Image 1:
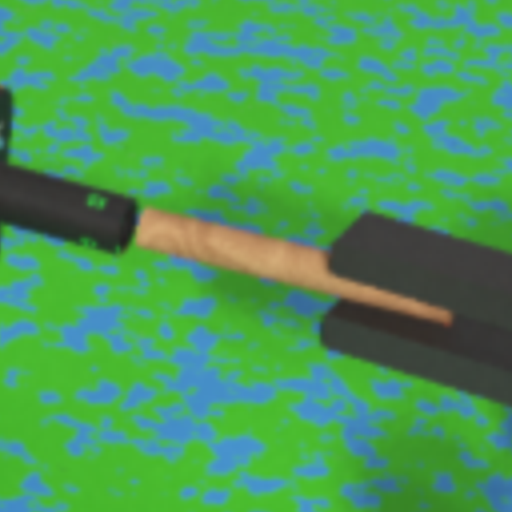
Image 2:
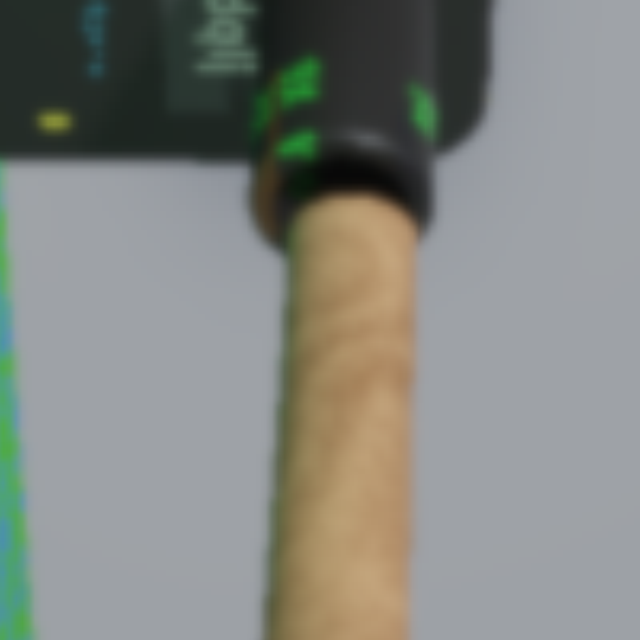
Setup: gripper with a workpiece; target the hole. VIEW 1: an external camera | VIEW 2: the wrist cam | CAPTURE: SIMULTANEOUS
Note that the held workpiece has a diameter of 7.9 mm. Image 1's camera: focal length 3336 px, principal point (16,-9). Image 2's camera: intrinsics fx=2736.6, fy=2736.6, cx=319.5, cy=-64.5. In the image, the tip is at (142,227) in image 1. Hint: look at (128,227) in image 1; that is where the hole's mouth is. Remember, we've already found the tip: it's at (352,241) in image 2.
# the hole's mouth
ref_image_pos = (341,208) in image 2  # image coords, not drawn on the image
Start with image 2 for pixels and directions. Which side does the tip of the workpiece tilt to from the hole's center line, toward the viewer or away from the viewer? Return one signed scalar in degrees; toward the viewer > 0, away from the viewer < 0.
6
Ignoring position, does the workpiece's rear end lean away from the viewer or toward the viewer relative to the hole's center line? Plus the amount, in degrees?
6° away
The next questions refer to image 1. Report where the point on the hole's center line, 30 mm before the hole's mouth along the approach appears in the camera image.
(275,268)
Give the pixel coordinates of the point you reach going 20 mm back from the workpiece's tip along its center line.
(242,251)
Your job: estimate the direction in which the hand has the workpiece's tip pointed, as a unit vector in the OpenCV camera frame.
[-0.95, -0.22, 0.23]
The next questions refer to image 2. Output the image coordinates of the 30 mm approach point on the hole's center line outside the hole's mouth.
(334,586)
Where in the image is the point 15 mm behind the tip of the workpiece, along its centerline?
(343,439)
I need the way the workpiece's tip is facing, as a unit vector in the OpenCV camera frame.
[0.04, -0.67, 0.74]
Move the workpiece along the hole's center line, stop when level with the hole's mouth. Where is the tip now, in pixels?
(352,212)
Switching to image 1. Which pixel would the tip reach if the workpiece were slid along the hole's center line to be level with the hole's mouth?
(129,223)
